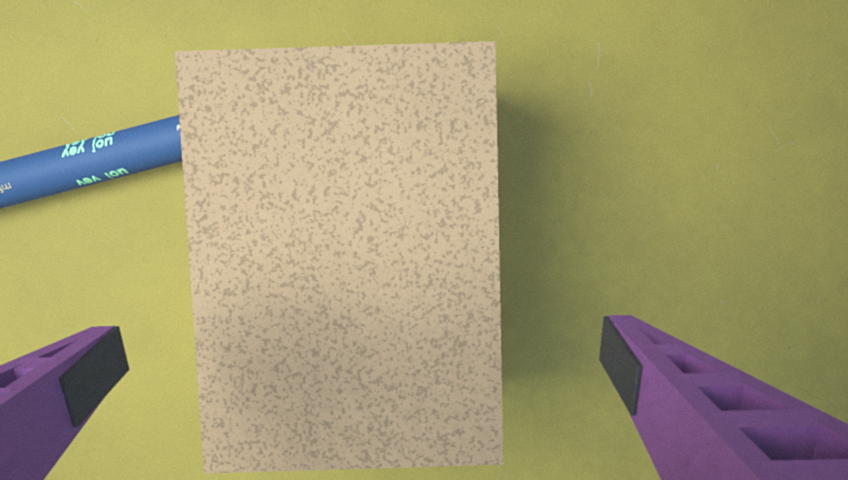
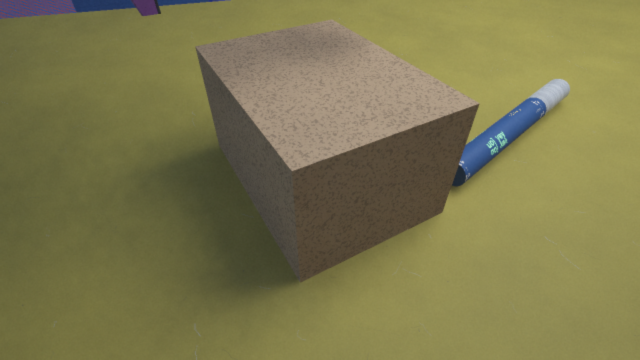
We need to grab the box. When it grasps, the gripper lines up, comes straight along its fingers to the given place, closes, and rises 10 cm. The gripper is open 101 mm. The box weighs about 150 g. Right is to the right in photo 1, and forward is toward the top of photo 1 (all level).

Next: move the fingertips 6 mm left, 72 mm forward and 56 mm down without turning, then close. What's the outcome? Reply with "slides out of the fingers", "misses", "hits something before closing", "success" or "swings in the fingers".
success

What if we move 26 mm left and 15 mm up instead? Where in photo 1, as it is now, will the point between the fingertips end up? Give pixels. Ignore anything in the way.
(213, 365)

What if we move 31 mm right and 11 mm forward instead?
(508, 290)

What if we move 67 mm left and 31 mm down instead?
(127, 311)

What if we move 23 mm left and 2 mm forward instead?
(255, 332)

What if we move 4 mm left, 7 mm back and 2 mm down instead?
(346, 369)

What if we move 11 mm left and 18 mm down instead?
(324, 322)

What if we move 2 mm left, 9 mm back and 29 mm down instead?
(369, 347)

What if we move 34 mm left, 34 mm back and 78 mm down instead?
(293, 374)
